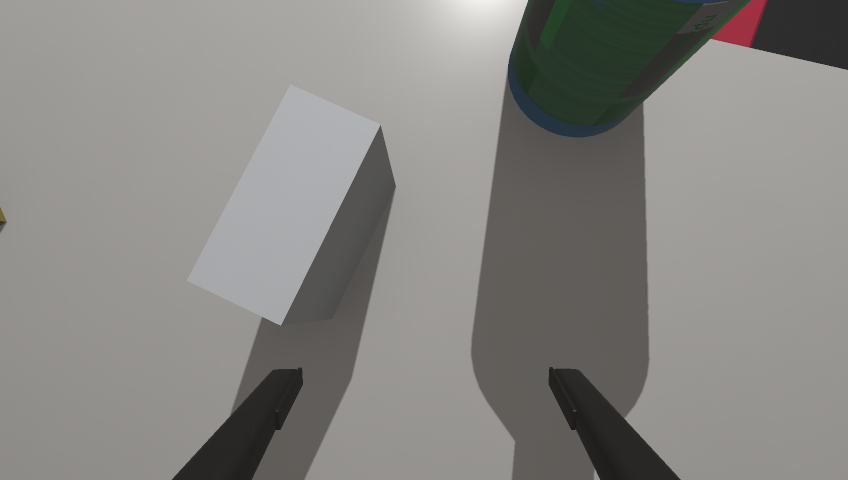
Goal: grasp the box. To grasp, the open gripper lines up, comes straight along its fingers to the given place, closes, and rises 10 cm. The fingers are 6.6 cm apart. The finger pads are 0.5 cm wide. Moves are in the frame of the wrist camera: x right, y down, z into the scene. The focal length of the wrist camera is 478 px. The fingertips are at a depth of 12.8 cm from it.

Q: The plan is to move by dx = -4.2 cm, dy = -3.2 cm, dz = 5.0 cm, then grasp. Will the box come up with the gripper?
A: Yes.

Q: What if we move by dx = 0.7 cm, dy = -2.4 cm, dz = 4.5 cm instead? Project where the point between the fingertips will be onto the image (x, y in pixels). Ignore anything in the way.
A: (445, 274)
